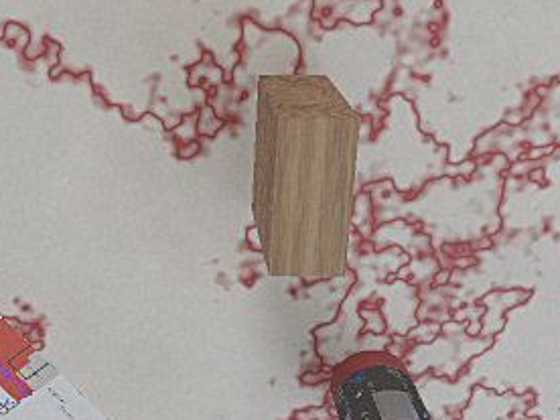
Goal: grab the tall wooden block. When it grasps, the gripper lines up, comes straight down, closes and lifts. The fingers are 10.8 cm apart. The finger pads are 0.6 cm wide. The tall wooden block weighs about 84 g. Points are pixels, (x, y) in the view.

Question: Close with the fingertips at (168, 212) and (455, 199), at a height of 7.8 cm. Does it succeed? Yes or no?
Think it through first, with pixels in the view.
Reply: Way in: clear.
Between the pads: nothing. They close 0.8 cm short of it.
Answer: No
